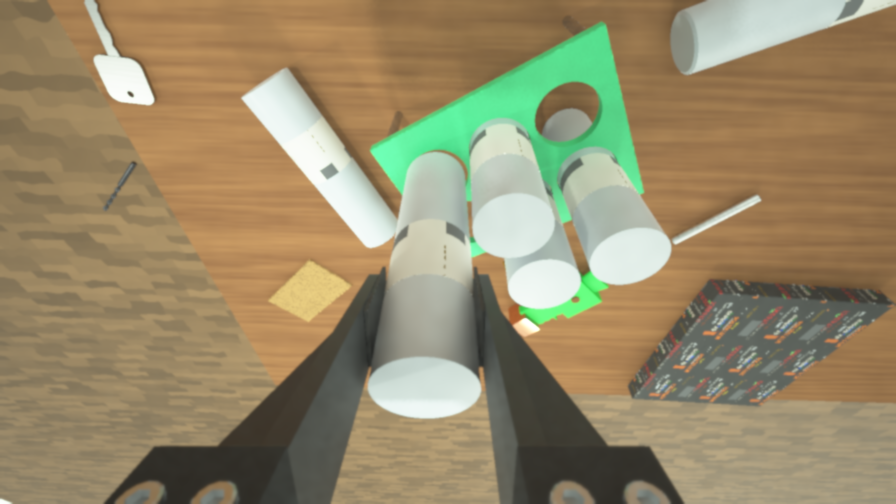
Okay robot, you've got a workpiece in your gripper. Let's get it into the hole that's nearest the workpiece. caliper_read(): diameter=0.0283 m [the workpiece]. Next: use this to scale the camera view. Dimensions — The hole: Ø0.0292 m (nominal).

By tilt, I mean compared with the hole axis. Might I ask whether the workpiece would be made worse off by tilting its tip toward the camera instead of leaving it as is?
No

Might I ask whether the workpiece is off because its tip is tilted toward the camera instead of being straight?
No

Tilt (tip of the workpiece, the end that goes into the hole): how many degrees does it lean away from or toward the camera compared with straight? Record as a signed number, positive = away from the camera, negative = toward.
2.5°

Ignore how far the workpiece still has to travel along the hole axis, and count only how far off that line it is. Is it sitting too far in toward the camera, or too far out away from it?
Too far in toward the camera

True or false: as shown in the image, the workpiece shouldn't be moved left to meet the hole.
True

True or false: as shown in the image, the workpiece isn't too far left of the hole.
False
